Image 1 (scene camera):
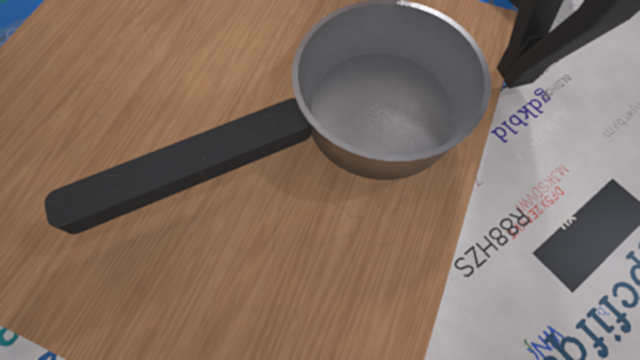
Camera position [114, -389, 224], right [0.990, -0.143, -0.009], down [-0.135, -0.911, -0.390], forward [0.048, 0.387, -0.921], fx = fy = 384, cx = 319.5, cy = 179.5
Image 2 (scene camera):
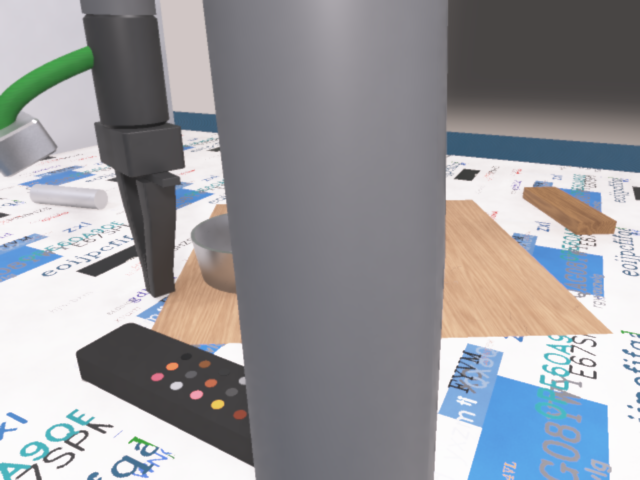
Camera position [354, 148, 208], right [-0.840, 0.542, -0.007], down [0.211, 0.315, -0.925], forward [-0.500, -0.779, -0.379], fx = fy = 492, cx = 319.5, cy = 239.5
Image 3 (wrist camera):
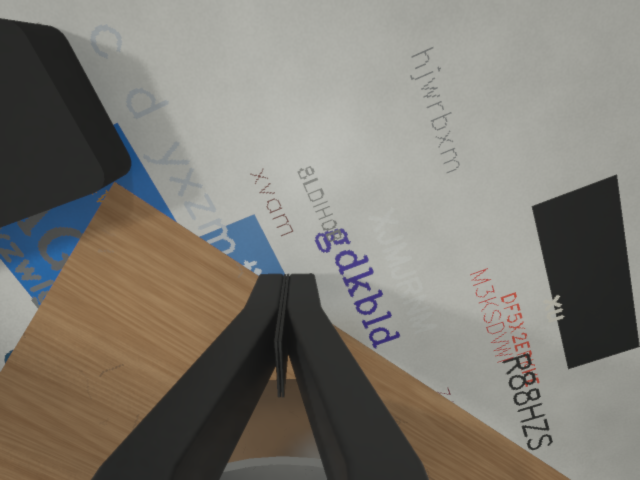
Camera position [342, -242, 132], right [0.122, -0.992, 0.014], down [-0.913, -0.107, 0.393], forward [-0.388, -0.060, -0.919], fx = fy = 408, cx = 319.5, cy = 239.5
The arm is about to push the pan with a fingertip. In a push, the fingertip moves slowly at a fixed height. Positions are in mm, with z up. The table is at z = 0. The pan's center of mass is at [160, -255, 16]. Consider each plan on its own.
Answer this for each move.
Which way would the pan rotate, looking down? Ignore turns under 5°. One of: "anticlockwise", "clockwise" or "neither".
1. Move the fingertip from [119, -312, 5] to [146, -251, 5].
clockwise
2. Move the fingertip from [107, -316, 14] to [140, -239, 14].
clockwise
